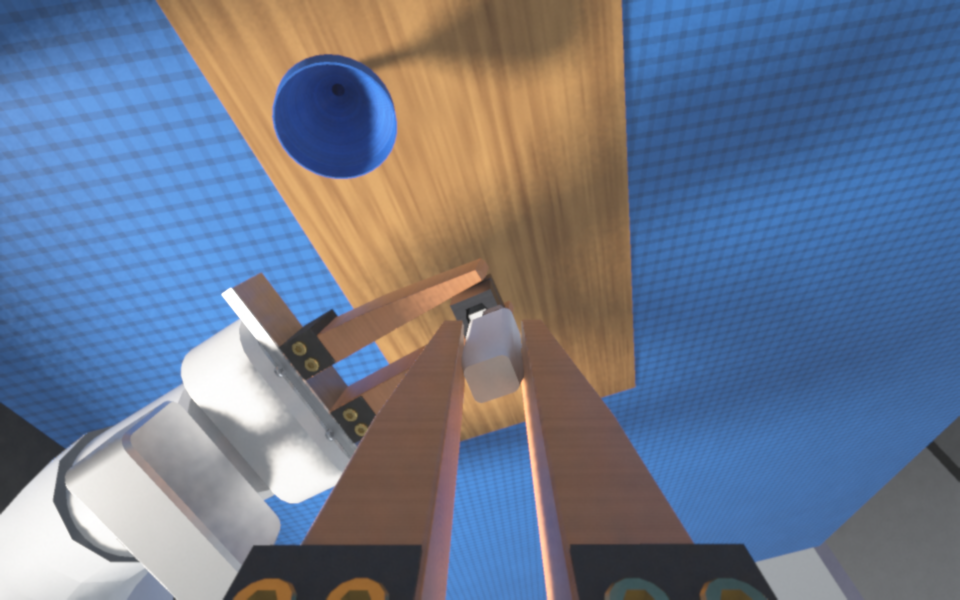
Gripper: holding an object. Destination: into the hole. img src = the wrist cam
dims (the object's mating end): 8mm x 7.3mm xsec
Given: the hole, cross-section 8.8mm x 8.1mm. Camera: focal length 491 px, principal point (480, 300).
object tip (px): (495, 318)
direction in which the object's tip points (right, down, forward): [0.05, -0.23, 0.97]

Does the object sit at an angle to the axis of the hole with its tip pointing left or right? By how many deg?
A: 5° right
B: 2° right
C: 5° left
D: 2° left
B

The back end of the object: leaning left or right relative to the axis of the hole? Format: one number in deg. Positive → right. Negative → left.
-2
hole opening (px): (478, 315)

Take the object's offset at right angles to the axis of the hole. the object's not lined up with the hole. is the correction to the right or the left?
to the left

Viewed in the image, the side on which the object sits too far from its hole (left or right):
Right
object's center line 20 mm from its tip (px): (494, 339)
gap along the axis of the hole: 23.3 mm

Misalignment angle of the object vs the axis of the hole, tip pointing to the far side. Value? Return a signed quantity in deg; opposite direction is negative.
4

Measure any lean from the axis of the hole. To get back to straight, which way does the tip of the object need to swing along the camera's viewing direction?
Toward the camera
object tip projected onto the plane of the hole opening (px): (495, 295)

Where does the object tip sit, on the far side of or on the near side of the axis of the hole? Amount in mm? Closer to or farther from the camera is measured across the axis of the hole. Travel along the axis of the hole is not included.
7.7 mm to the near side

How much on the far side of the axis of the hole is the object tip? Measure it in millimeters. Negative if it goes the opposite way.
-7.7
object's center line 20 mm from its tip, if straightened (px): (496, 344)
